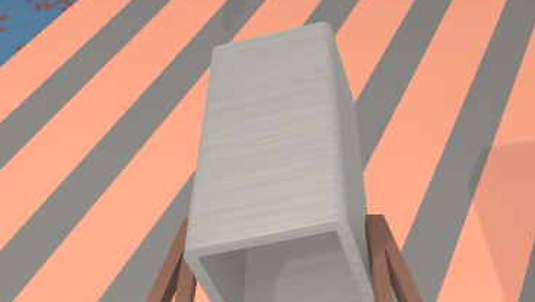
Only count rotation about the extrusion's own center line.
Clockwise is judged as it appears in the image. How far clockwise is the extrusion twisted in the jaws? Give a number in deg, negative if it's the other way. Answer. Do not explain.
-16

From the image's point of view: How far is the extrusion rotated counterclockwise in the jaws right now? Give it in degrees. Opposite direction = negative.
16

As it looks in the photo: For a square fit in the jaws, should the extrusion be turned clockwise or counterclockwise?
Clockwise
